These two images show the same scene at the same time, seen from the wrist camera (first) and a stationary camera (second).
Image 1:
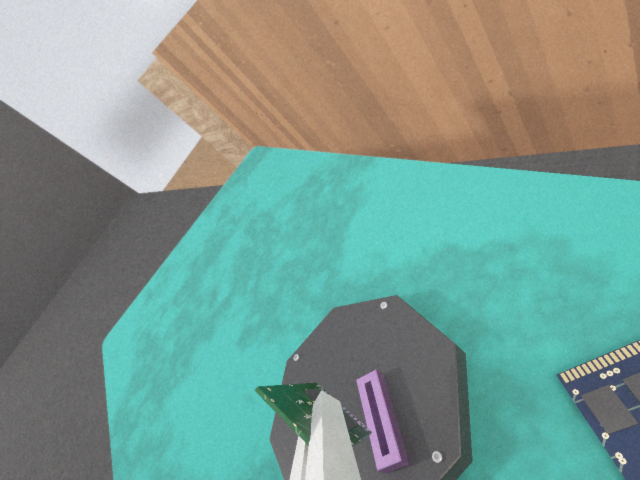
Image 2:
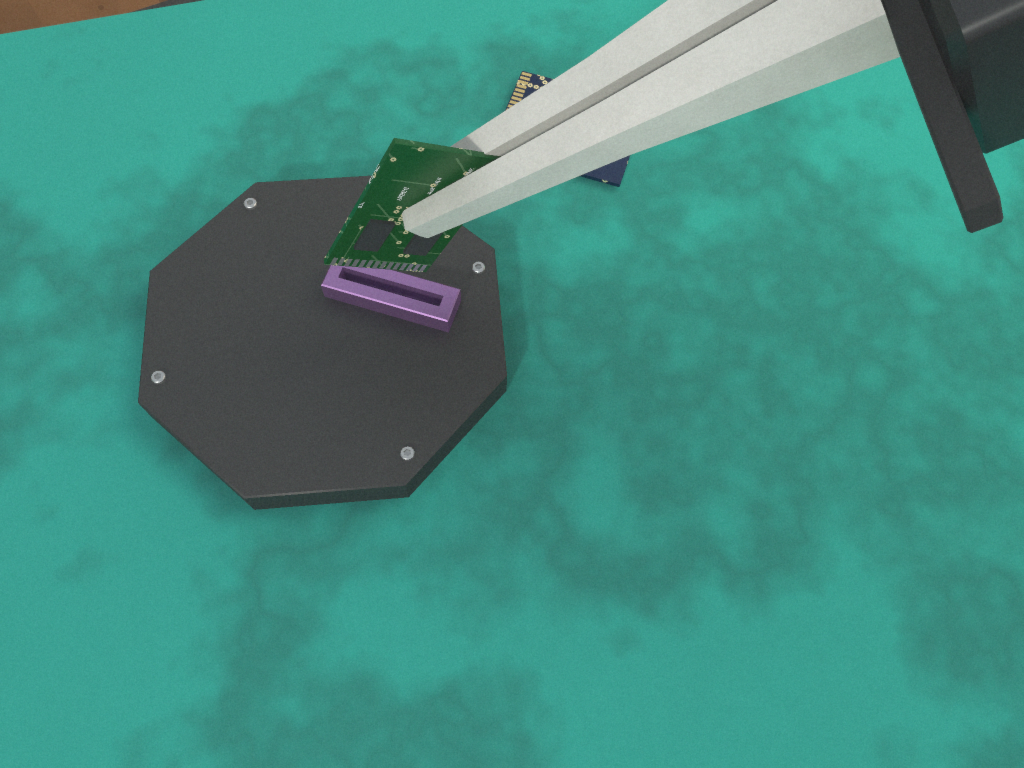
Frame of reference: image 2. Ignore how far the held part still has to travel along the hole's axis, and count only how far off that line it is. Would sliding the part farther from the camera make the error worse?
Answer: No
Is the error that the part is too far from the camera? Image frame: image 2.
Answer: No
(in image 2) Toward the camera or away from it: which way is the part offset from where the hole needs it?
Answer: Toward
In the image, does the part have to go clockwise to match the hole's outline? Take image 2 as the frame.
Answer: Yes.
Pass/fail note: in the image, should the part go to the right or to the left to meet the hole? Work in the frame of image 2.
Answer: To the right
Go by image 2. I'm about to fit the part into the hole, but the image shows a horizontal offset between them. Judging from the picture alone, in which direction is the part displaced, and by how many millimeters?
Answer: Left, 2.8 mm.
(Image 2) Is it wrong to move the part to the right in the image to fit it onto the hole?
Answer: No
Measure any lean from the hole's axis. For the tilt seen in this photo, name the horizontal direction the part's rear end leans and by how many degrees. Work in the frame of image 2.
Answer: Right, 26.9°
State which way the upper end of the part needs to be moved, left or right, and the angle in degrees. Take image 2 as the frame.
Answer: Left, 26.9 degrees
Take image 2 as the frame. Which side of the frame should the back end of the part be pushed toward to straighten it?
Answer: Left
